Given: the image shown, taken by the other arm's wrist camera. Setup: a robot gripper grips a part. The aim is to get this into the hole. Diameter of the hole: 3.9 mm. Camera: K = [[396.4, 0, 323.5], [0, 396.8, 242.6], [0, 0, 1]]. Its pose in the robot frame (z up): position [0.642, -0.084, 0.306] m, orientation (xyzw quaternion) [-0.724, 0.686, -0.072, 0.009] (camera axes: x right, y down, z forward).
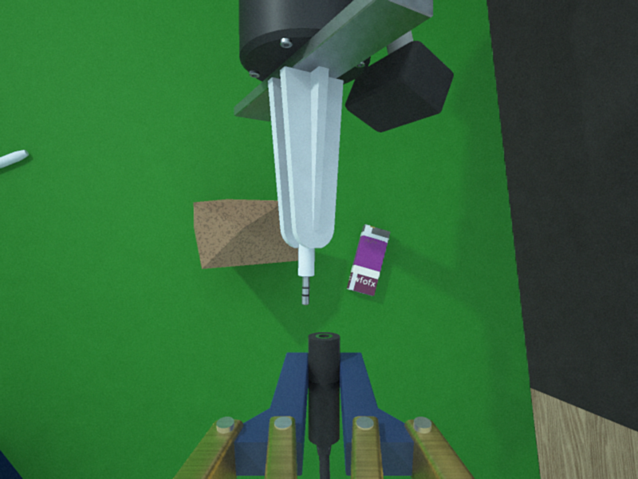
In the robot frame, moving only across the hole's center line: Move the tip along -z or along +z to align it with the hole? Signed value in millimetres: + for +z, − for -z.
44.5

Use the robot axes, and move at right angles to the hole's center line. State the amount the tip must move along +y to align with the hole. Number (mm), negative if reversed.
-4.9

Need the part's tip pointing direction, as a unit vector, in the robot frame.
[-0.98, -0.04, -0.21]

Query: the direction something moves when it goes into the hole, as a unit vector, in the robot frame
[-0.99, -0.06, -0.15]

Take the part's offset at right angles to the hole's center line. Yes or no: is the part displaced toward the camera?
No

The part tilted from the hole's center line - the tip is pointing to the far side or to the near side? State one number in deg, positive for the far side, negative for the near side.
3
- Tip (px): [305, 304]
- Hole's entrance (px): [324, 336]
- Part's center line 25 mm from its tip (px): [306, 251]
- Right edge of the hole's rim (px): [329, 336]
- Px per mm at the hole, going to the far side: 0.8
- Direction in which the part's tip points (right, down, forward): [-0.03, 1.00, 0.09]
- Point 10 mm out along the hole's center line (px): [324, 308]
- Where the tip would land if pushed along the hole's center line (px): [305, 310]
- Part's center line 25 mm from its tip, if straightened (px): [305, 251]
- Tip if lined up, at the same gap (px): [324, 328]
